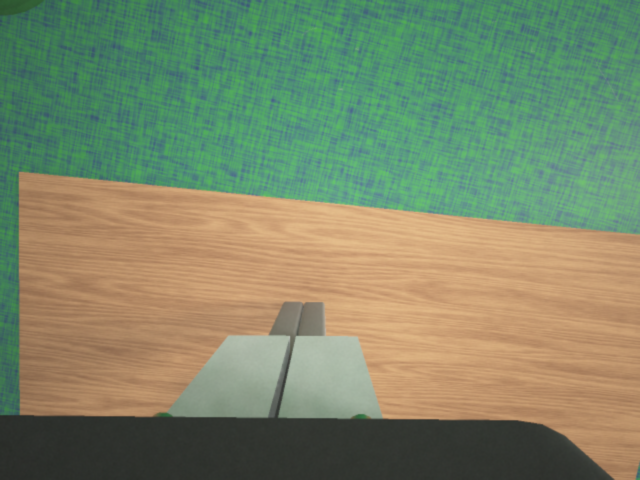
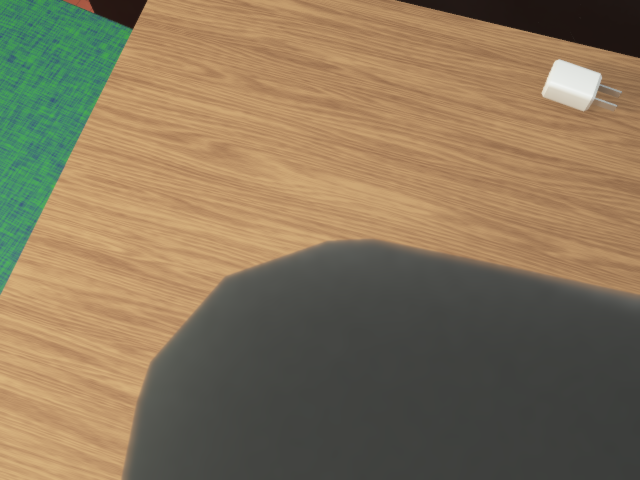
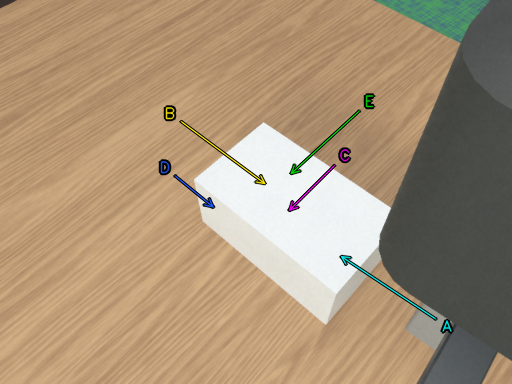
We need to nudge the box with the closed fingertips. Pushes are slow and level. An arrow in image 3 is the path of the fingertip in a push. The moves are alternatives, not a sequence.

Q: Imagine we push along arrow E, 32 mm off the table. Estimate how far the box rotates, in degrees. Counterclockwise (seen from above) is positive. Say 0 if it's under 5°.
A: 15

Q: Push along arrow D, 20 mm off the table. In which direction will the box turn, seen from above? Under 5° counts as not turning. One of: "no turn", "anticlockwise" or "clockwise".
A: anticlockwise
